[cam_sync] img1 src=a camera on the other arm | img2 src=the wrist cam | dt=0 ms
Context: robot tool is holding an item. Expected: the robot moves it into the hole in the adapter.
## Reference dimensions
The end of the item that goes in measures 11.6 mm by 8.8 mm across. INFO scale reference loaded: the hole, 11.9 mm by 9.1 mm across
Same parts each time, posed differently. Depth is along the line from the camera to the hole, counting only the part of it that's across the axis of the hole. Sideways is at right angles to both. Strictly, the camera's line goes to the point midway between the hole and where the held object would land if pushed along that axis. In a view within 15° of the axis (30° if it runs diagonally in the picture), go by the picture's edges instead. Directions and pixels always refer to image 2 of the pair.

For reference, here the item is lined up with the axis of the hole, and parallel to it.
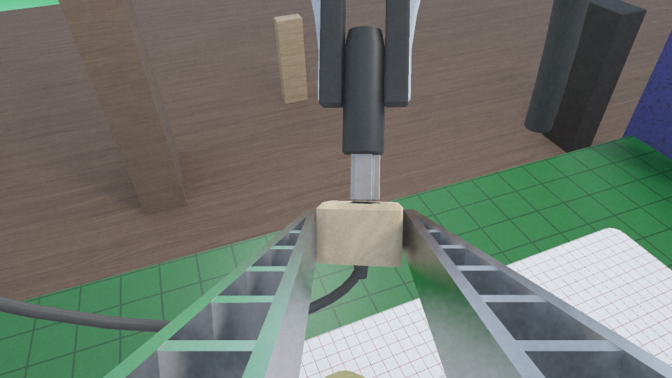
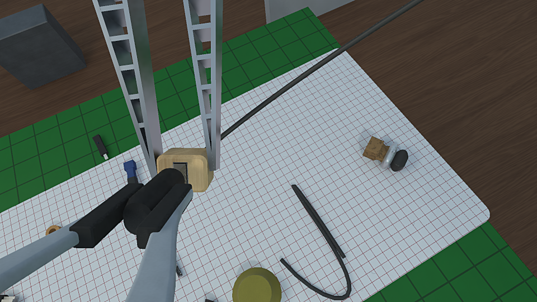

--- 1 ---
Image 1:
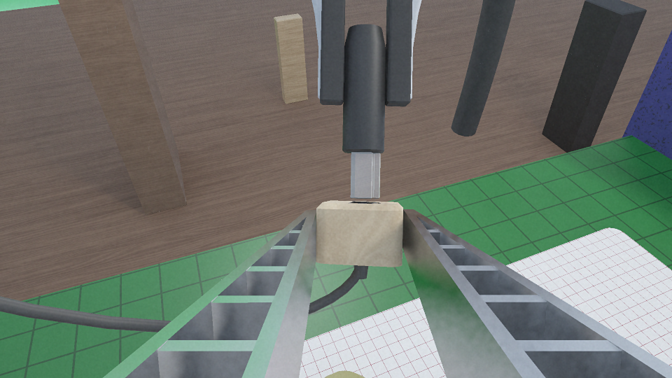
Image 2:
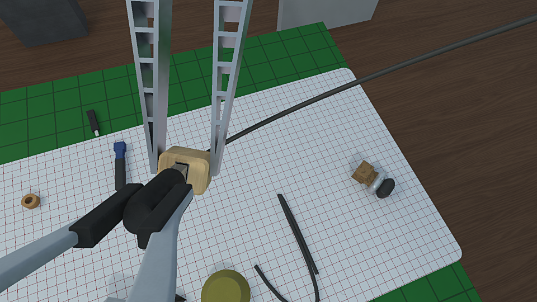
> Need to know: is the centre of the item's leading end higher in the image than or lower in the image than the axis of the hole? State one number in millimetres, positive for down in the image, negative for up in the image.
0.0

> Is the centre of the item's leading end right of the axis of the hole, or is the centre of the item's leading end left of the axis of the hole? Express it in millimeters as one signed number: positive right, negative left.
-0.1

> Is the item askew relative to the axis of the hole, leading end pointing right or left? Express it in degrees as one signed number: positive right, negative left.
0

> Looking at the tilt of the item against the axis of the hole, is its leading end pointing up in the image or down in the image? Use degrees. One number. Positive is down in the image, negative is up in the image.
0
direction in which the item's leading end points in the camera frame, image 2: [0.01, -0.22, 0.97]
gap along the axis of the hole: 1.5 mm

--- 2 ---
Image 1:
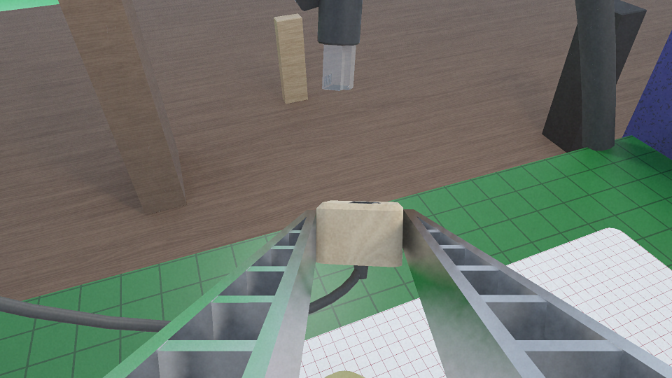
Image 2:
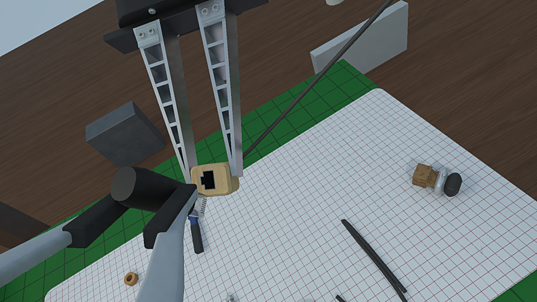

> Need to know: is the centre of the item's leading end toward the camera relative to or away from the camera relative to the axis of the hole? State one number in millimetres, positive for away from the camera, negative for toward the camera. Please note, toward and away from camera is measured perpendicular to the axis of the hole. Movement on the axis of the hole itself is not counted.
-7.9

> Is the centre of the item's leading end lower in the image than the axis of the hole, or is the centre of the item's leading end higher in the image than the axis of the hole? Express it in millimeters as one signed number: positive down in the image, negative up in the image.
12.2

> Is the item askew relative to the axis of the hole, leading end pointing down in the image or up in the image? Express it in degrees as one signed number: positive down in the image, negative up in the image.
22
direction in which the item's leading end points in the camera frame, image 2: [0.33, 0.31, 0.89]
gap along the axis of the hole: 40.1 mm

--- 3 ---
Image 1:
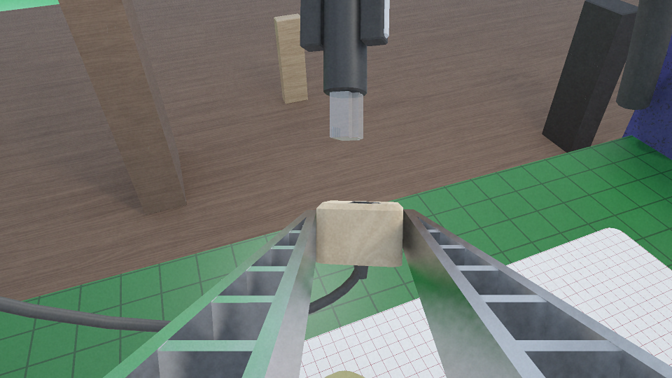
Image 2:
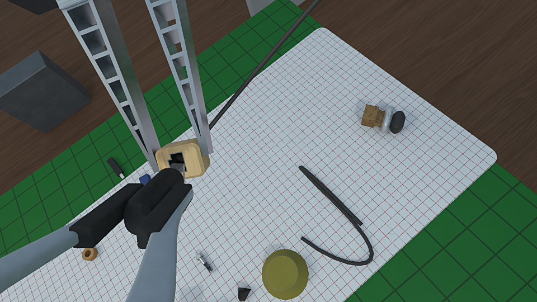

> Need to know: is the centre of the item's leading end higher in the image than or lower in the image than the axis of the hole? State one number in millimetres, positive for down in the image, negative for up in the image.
-0.1

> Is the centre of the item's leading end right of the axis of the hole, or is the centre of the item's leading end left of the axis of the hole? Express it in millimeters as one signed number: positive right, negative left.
6.3

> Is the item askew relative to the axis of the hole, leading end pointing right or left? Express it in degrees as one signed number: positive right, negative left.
-1

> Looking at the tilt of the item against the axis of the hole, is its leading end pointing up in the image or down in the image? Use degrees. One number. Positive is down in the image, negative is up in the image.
0
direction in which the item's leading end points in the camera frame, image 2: [0.00, -0.24, 0.97]
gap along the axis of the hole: 21.1 mm
